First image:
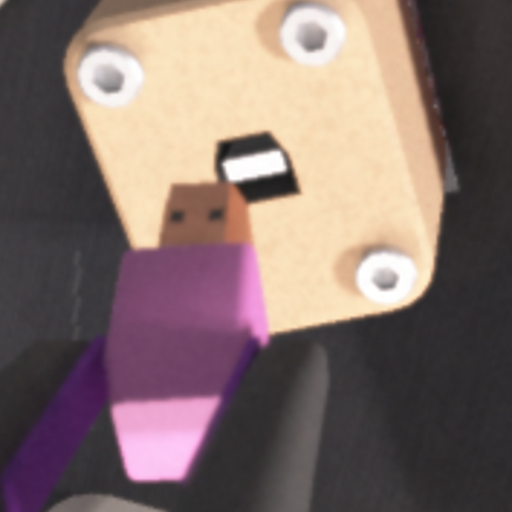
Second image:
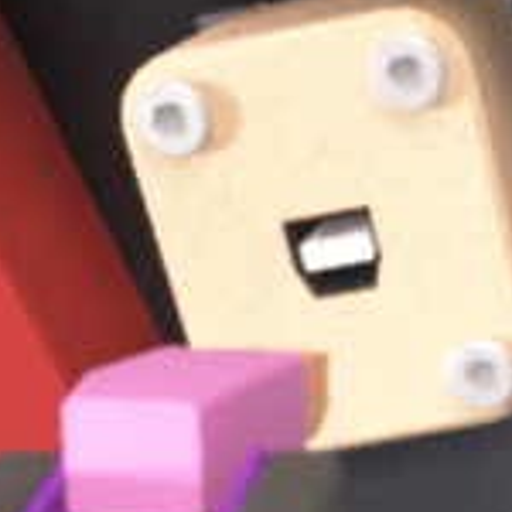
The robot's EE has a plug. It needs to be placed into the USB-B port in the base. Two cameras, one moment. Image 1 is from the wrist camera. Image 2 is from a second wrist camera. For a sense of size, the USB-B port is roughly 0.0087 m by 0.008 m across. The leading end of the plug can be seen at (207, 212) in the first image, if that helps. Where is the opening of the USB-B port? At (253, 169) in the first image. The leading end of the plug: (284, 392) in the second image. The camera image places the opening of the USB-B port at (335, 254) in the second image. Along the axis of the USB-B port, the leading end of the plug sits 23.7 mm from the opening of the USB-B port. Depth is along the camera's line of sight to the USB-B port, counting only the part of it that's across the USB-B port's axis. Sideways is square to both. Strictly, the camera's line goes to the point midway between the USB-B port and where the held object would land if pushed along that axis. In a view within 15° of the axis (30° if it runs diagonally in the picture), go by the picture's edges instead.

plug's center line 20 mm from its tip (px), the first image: (190, 345)
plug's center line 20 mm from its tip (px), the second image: (197, 432)
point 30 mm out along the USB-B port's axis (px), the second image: (258, 350)
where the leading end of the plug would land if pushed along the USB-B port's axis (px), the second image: (341, 312)
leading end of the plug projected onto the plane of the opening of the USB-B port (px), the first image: (246, 120)
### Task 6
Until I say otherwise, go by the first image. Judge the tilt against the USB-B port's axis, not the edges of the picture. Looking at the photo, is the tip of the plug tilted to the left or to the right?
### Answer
To the left.
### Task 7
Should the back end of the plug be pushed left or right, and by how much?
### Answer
Left, 9°
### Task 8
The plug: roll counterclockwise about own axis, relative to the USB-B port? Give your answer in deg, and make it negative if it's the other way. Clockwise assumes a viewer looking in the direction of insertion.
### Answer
-11
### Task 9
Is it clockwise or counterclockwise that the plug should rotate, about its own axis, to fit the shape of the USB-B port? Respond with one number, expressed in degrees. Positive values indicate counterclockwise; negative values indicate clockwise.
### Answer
+11
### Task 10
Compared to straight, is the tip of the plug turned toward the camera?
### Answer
Yes
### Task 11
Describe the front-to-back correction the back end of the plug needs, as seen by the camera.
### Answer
Leaning toward the camera
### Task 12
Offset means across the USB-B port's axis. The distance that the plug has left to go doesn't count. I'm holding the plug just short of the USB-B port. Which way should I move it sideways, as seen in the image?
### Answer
Right.
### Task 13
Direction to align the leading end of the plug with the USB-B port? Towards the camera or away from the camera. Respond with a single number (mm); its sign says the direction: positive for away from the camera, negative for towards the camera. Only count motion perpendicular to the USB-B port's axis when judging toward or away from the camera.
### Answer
+5.0
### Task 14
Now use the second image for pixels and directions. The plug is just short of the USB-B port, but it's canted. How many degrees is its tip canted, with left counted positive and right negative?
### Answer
-5°
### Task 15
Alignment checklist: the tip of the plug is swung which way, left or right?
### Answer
right
